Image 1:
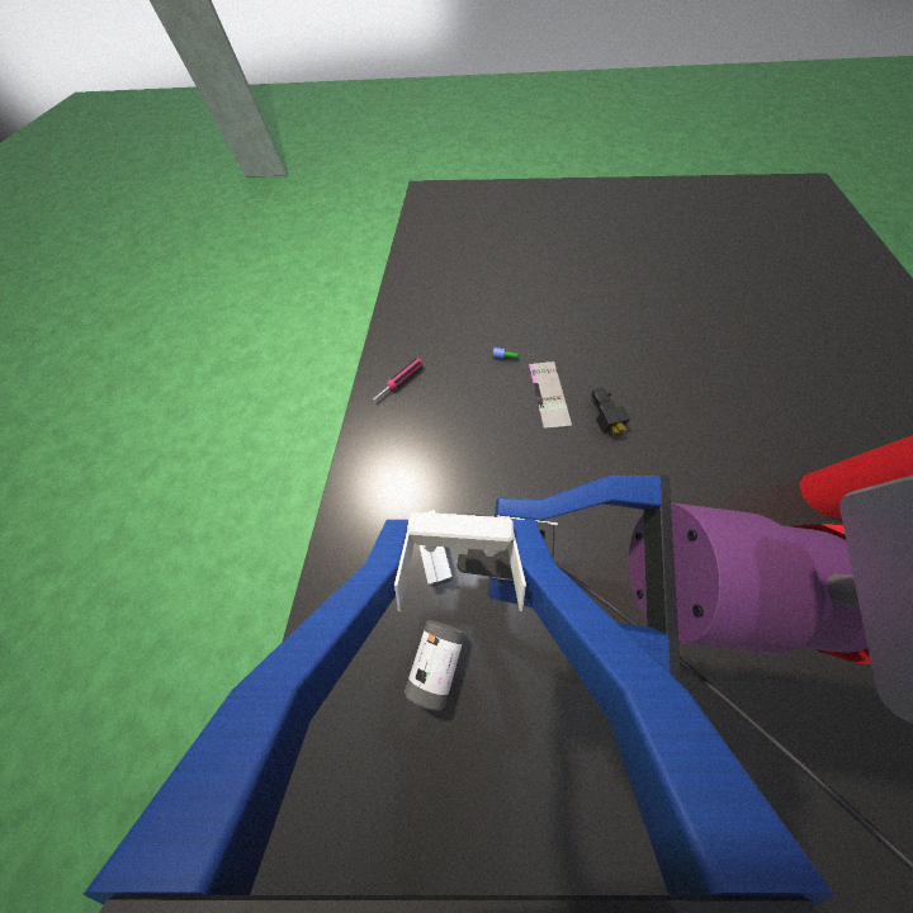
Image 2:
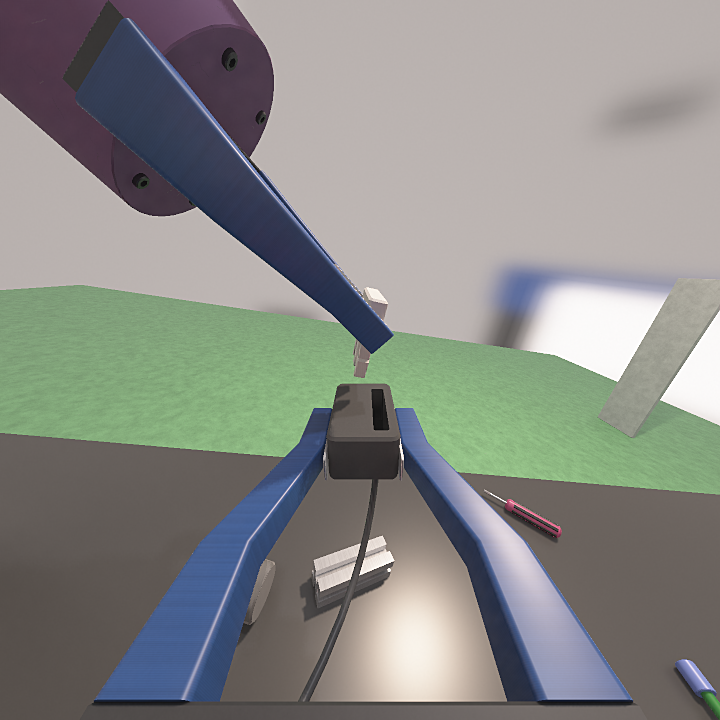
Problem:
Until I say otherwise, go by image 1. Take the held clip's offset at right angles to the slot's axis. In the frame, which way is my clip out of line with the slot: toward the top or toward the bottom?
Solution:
bottom
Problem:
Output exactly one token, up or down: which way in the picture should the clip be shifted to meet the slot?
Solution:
up
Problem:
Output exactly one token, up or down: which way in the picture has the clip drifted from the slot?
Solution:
down
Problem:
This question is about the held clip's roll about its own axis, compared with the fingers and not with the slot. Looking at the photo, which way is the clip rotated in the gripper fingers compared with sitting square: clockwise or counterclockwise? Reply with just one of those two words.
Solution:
clockwise
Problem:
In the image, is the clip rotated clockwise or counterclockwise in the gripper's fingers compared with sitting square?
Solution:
clockwise
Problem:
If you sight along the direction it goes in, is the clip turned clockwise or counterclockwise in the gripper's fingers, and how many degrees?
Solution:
Clockwise, 3.9 degrees
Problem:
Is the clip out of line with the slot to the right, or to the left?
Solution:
left
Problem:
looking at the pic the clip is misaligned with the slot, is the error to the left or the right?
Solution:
to the left
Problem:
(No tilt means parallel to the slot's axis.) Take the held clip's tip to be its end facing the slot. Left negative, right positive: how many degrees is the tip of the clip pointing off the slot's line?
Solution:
-2.6°
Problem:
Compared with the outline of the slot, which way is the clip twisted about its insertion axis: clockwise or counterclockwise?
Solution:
It's twisted counterclockwise.
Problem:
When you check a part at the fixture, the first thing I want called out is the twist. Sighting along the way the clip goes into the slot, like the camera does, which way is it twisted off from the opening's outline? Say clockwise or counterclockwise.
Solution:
counterclockwise
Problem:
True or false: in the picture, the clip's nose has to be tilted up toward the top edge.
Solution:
True
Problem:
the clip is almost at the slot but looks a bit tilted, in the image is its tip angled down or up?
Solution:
its tip is angled down.
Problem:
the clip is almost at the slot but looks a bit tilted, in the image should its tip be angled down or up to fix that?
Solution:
its tip should be angled up.
